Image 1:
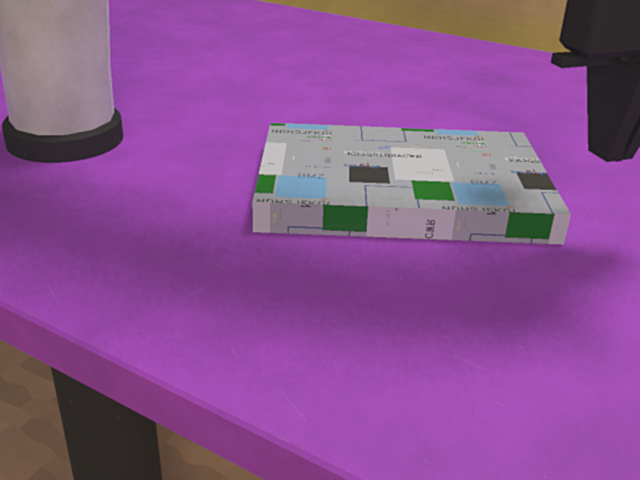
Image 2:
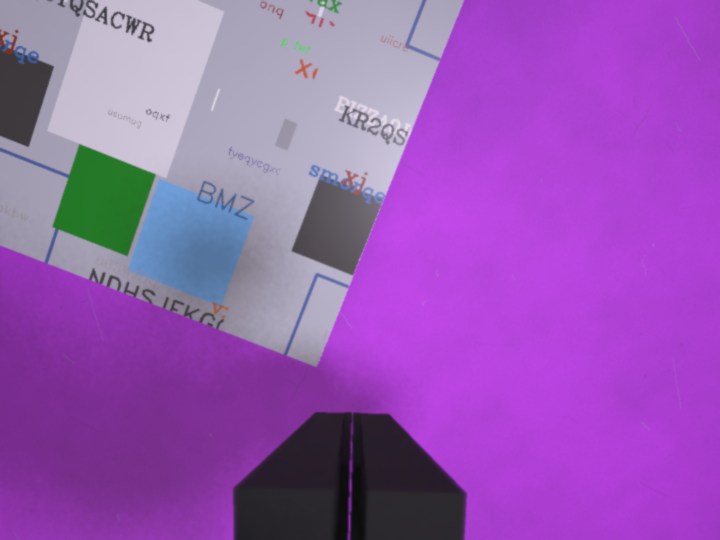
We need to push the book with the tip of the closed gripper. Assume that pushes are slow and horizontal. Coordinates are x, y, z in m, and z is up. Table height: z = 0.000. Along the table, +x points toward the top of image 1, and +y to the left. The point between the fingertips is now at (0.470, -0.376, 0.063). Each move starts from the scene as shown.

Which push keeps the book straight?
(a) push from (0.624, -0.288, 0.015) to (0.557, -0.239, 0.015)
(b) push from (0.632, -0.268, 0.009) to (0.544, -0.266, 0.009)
(b)

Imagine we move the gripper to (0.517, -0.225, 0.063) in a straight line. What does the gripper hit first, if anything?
Nothing

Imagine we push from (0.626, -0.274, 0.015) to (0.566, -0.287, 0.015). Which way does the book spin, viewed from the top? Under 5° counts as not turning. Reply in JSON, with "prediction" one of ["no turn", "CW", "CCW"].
{"prediction": "CW"}

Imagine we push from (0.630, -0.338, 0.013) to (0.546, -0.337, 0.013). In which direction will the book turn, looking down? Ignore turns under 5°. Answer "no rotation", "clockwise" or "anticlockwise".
clockwise

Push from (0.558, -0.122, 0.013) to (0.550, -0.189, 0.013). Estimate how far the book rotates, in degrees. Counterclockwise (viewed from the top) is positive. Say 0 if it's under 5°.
0

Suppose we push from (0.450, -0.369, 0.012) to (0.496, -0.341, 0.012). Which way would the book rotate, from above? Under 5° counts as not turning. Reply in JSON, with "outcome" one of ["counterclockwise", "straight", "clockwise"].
{"outcome": "counterclockwise"}
